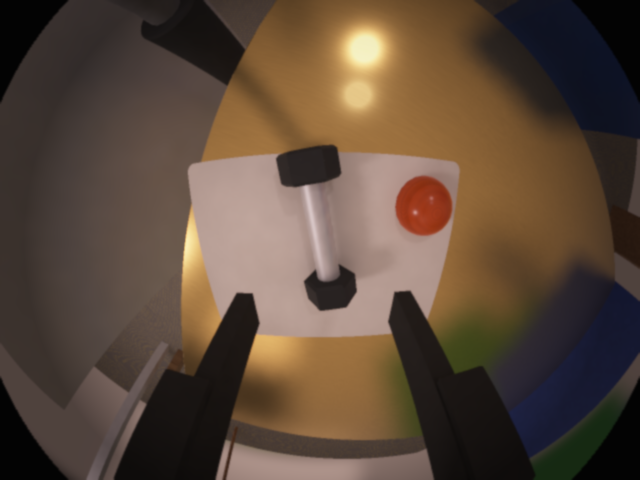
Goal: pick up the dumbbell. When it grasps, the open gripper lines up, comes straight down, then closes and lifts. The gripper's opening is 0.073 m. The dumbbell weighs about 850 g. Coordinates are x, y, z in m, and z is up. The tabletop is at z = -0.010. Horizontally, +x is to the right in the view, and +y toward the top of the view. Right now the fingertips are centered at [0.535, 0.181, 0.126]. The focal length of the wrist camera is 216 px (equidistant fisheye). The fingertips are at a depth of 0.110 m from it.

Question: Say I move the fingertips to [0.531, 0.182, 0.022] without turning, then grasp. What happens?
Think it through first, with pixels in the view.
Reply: Open fingertips: [281, 237] and [357, 236]
Their height above the table: 0.032 m
Way in: clear.
The fingers overlap it by 0.005 m from their tips.
They meet a corner or a slope.
That's too steep for friction to hold.
Answer: It slips out of the fingers as they lift.
